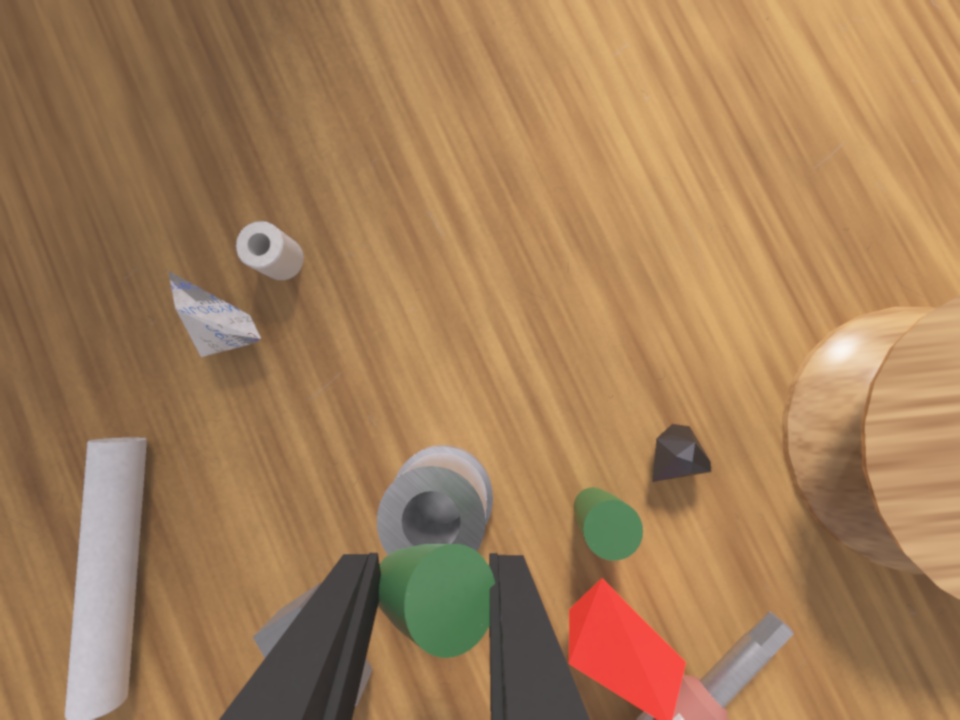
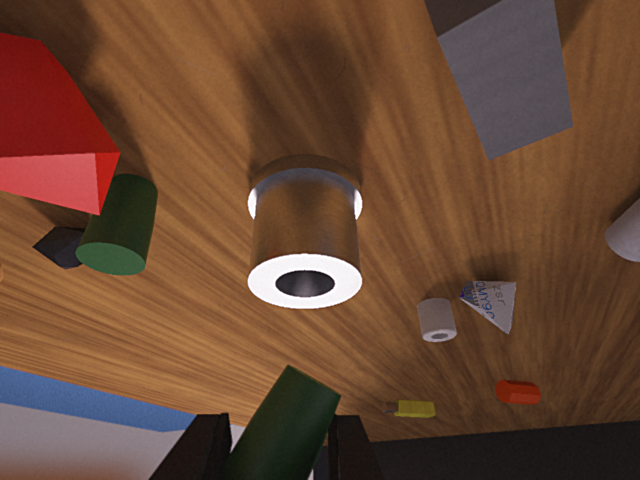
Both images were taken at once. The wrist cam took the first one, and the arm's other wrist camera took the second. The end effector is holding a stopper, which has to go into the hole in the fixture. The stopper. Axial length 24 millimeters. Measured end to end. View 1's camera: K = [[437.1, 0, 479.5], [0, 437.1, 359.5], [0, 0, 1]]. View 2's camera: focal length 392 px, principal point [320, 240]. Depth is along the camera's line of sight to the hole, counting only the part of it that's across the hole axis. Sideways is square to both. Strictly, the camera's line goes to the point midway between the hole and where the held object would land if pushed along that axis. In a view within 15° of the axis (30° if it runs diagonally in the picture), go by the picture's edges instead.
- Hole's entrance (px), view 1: [430, 521]
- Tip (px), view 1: [403, 582]
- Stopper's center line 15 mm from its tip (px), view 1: [430, 591]
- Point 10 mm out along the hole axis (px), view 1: [425, 533]
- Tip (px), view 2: [314, 379]
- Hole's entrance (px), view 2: [305, 284]
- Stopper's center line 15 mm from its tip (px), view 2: [278, 448]
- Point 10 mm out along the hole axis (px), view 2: [305, 320]
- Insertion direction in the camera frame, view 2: [-0.02, -0.83, 0.56]
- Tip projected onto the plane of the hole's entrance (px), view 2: [313, 274]
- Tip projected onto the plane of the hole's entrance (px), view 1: [422, 540]
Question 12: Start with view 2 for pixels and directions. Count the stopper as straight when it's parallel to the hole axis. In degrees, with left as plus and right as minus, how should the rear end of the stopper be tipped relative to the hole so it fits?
-29°
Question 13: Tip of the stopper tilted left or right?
Right
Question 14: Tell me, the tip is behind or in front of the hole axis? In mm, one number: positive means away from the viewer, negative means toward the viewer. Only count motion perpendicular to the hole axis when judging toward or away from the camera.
-5.2
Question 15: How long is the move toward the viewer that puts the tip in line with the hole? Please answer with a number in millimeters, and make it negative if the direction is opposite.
-5.2
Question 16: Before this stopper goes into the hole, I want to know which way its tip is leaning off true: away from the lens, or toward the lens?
Toward the lens
